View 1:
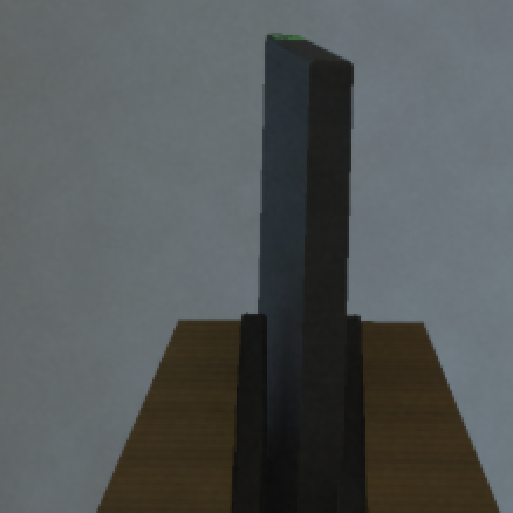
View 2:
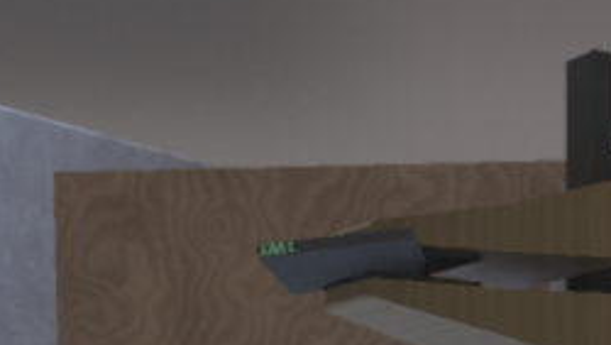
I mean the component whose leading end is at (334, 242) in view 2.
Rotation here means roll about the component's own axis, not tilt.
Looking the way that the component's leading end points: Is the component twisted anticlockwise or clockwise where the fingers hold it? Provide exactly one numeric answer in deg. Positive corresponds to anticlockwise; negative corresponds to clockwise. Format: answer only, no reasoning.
-6

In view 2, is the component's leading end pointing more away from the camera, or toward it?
toward
